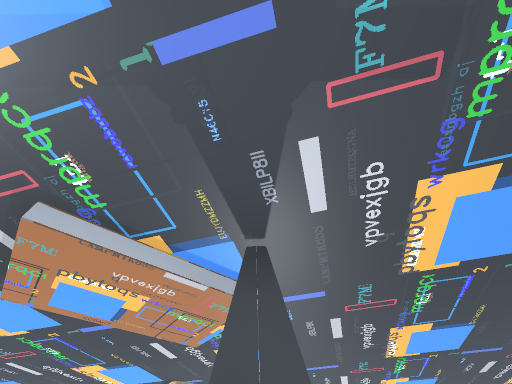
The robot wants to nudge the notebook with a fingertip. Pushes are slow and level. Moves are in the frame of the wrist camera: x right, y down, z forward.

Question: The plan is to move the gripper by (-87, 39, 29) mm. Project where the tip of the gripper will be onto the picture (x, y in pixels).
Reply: (128, 296)

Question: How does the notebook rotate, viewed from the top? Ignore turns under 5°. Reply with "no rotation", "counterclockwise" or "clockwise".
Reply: no rotation

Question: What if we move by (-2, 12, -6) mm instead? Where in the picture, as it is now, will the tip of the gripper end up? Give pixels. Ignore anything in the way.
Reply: (252, 274)

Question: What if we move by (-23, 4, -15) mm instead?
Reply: (209, 264)

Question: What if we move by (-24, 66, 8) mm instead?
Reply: (216, 357)

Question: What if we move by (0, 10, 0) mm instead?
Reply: (256, 267)
